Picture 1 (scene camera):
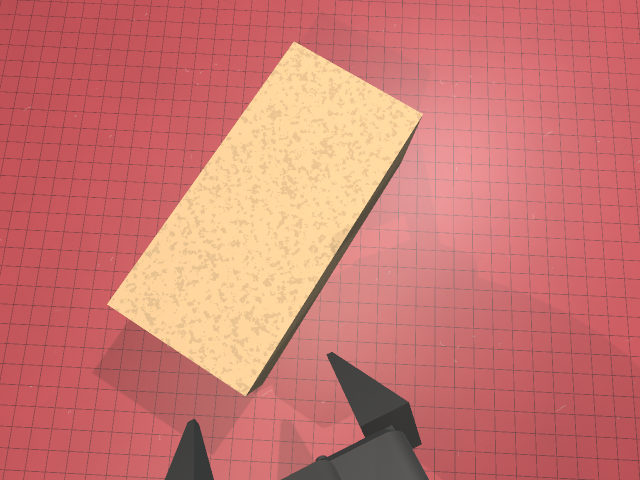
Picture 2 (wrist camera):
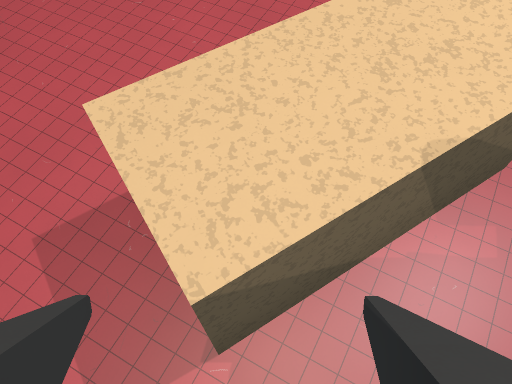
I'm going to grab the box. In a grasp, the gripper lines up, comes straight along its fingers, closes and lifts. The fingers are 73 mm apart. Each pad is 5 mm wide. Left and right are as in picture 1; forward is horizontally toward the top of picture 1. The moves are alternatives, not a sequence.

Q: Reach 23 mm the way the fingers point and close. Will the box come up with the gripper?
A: No.

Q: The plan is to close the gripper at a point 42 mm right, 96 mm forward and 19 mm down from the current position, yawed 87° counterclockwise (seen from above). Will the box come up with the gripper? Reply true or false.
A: false

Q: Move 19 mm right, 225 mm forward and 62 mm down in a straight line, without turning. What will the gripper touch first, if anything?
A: The box

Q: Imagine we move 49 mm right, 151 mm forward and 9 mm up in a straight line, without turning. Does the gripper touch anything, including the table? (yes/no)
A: no

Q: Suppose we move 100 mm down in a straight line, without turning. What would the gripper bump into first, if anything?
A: The table
